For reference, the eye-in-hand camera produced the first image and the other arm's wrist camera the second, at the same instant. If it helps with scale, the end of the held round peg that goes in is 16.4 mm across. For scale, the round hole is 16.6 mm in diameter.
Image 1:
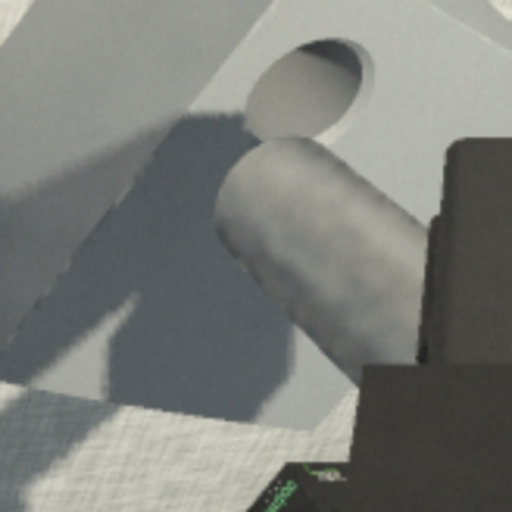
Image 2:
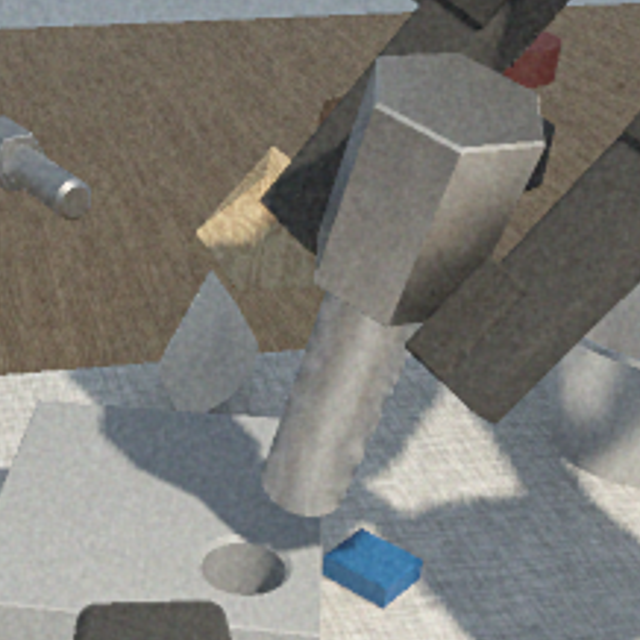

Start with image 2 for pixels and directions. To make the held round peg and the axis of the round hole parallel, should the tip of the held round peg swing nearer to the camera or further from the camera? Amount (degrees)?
Nearer, 12°
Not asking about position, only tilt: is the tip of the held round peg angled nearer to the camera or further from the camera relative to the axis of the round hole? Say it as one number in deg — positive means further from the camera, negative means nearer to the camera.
12
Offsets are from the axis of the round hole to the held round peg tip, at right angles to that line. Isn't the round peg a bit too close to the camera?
No
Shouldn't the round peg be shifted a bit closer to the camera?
Yes
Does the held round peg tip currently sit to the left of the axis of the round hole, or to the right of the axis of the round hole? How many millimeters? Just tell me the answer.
Right, 9 mm
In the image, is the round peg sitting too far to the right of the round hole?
Yes
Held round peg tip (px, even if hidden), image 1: (272,195)
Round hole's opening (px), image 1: (310,100)
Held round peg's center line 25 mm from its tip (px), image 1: (388,301)
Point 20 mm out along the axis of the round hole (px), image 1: (393,203)
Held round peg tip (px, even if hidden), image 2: (300,490)
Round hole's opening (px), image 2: (243,563)
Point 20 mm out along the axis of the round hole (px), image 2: (250,479)
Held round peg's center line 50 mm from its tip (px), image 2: (384,283)
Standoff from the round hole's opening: 13 mm
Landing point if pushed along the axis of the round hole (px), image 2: (294,544)
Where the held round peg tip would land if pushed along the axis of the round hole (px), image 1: (222,123)
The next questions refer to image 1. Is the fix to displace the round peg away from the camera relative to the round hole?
Yes
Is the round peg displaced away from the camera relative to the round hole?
No
